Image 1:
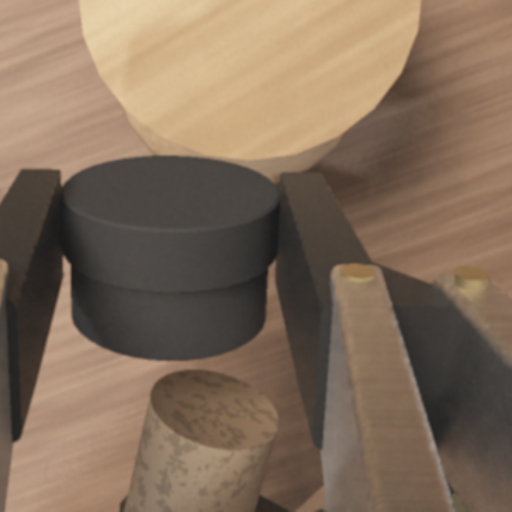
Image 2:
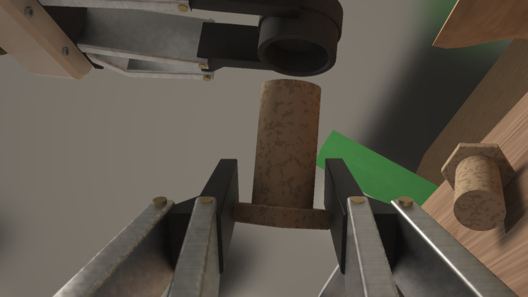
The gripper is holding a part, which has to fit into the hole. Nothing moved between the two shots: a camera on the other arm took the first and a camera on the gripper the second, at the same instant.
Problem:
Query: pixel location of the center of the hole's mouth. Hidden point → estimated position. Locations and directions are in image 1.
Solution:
(168,312)
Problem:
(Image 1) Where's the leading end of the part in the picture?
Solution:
(214,407)
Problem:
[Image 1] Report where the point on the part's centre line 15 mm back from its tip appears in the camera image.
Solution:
(199,468)
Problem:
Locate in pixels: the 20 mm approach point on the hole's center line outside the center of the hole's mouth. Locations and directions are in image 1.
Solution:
(167,402)
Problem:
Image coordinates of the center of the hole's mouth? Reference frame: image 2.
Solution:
(296,58)
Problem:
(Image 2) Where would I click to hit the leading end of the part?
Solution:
(291,87)
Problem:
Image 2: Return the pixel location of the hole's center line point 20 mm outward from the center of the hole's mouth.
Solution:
(291,96)
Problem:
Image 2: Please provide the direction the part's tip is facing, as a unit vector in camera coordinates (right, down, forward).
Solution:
[0.08, -0.99, 0.12]
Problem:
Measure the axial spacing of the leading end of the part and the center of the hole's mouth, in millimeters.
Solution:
20.6
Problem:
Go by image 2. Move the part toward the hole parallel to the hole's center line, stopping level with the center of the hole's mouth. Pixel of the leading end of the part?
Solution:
(296,47)
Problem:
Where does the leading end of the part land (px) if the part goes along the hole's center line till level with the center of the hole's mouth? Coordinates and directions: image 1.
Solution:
(217,314)
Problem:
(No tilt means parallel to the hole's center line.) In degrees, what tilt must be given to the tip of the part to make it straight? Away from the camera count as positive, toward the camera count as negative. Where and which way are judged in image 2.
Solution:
+10.5°
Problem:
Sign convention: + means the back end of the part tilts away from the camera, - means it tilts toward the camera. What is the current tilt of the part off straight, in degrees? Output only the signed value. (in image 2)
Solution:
+10.5
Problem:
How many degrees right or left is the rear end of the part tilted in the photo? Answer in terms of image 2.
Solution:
2.4° right.
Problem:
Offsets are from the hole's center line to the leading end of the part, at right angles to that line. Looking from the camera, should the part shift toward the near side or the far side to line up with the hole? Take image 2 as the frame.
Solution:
Far side
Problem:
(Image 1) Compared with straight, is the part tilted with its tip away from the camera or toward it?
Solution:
It's tilted with its tip toward the camera.
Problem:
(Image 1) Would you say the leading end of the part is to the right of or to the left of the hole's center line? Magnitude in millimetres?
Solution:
9.5 mm right
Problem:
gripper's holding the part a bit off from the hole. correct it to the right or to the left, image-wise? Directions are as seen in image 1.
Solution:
to the left
